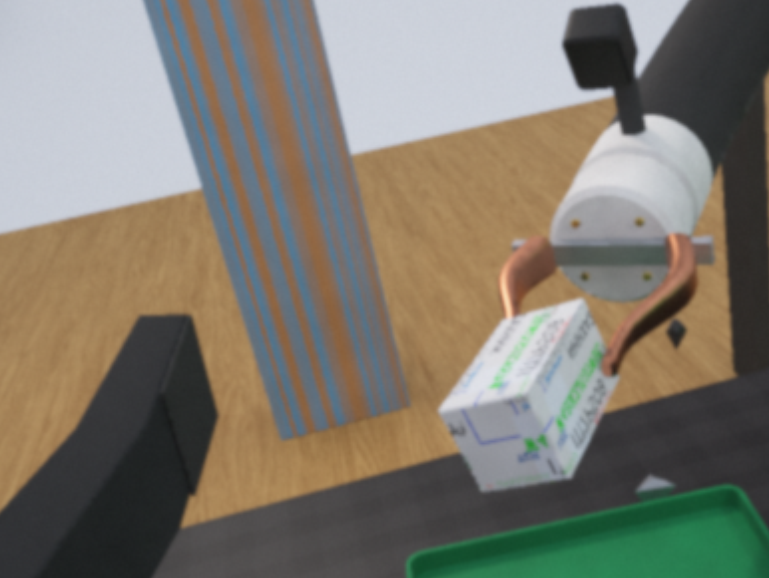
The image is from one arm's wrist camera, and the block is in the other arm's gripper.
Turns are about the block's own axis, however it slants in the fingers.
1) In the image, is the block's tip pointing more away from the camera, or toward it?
Toward
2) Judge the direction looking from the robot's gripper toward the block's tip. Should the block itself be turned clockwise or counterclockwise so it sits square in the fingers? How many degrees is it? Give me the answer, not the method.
15.8° counterclockwise
